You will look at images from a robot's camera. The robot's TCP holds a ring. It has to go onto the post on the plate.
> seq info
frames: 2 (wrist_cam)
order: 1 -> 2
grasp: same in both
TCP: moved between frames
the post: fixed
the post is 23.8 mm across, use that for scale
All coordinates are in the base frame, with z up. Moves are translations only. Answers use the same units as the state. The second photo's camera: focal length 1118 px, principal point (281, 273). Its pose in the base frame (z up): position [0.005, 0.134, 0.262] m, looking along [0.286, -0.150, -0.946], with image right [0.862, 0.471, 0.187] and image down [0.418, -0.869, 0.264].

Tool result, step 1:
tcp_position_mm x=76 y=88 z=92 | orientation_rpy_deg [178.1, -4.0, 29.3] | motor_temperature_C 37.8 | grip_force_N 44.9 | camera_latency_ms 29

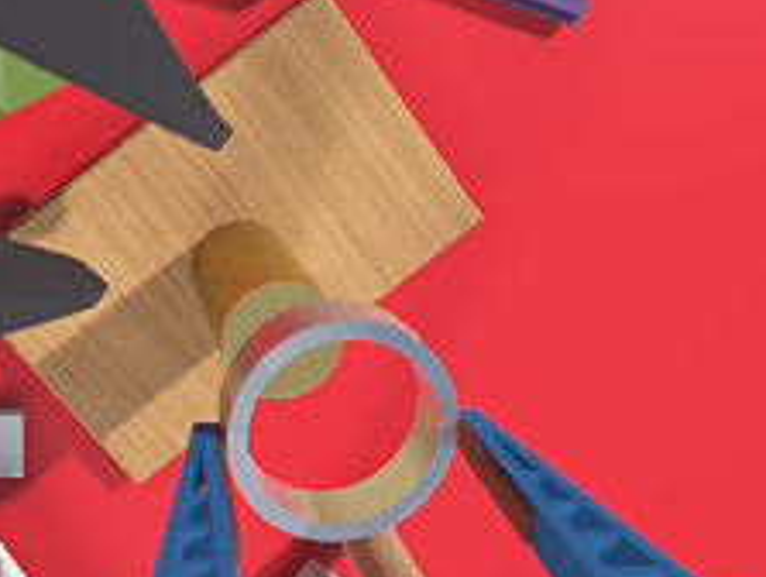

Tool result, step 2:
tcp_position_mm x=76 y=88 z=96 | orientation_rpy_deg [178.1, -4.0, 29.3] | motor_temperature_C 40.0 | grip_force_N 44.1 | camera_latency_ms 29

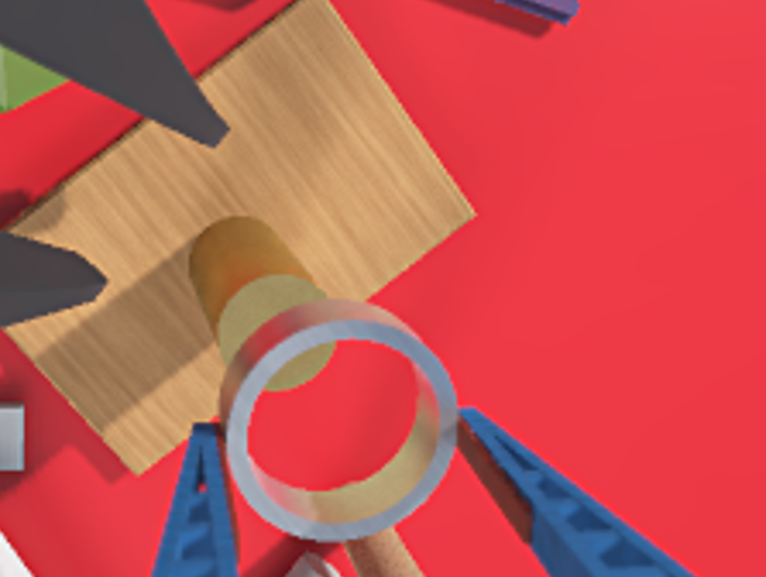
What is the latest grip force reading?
44.1 N

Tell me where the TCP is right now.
x=76 y=88 z=96
